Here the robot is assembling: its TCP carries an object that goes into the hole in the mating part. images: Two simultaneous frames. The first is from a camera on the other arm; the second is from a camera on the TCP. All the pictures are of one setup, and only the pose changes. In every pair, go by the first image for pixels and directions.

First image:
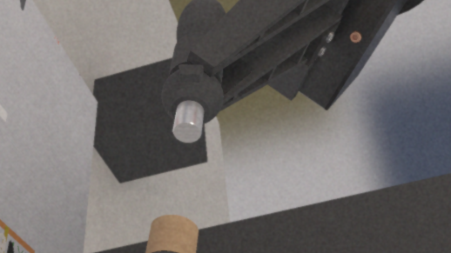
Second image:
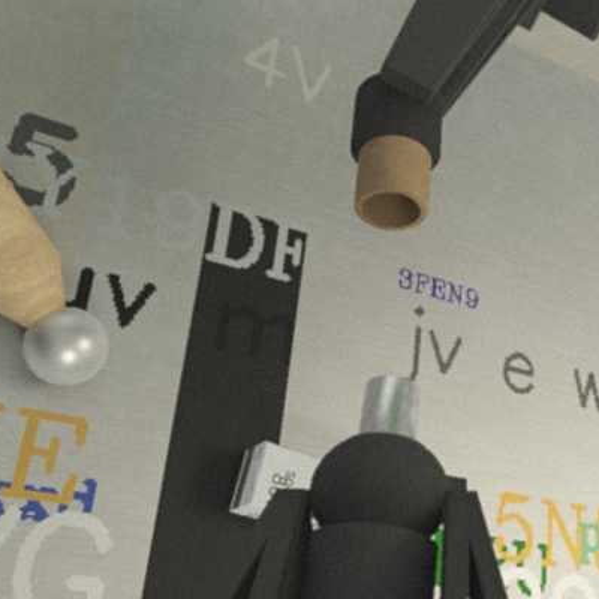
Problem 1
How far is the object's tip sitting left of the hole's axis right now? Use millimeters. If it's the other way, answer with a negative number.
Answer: 0.7

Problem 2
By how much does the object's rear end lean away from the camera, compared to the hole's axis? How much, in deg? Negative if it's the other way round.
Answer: 2.9

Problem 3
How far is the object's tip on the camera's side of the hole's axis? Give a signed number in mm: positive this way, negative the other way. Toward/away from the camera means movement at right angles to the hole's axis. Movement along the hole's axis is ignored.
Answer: 2.0

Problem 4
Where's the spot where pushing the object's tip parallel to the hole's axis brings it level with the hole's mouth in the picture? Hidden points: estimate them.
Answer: (172, 222)

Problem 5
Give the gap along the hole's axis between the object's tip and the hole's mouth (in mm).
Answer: 29.5

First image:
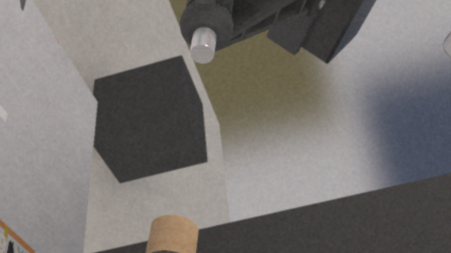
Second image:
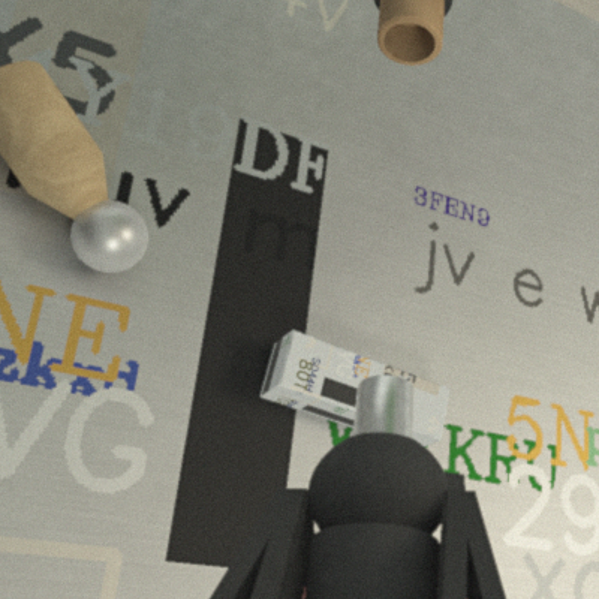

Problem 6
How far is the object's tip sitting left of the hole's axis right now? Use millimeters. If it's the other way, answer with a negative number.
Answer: 0.0

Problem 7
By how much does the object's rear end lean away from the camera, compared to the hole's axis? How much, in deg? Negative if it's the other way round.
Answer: 0.0

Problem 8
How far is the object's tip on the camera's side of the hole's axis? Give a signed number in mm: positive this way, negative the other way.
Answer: 0.0

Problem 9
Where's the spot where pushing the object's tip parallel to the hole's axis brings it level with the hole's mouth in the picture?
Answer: (174, 227)

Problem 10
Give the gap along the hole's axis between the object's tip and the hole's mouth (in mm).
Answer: 66.5

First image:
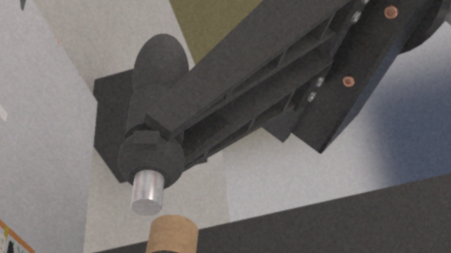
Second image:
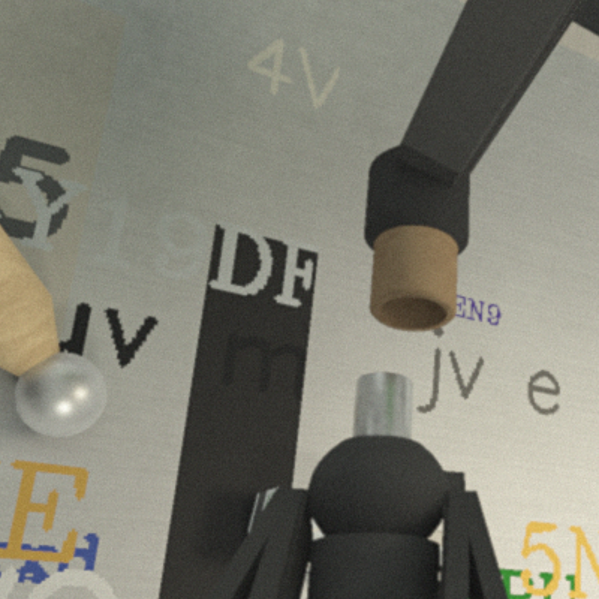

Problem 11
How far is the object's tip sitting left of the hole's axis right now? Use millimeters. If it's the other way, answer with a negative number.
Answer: 7.7

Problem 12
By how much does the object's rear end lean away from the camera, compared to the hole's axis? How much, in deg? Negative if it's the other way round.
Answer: -0.5

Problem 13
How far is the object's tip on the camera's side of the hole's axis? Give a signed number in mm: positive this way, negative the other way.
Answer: -3.2

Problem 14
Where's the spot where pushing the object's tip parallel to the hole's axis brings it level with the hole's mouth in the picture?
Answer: (141, 229)

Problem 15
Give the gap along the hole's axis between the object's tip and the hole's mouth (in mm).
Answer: 6.5

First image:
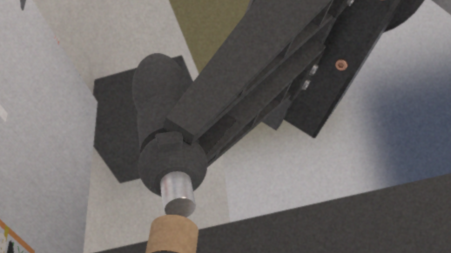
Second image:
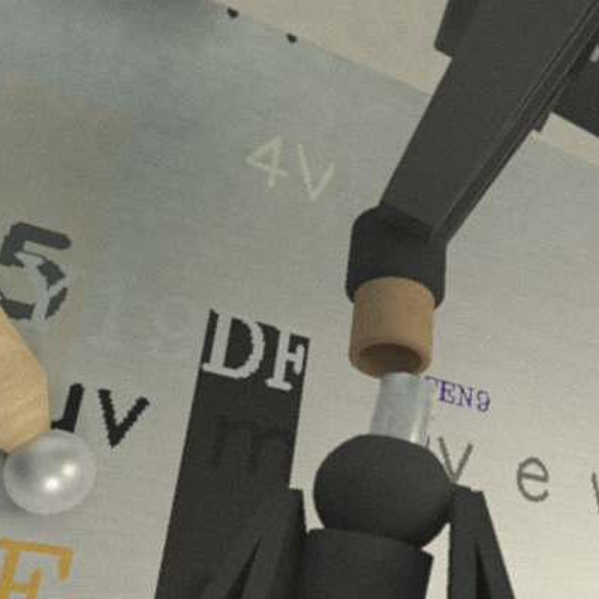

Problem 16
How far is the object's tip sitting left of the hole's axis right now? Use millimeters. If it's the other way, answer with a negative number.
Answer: -0.5

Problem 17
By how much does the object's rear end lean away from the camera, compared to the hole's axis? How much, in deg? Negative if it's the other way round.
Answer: 9.0

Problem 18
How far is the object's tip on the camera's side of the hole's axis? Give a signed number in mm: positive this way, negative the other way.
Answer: 2.8

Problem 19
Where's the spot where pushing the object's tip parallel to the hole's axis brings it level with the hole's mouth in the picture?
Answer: (178, 221)

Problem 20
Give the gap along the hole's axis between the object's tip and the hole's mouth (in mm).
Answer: 3.6
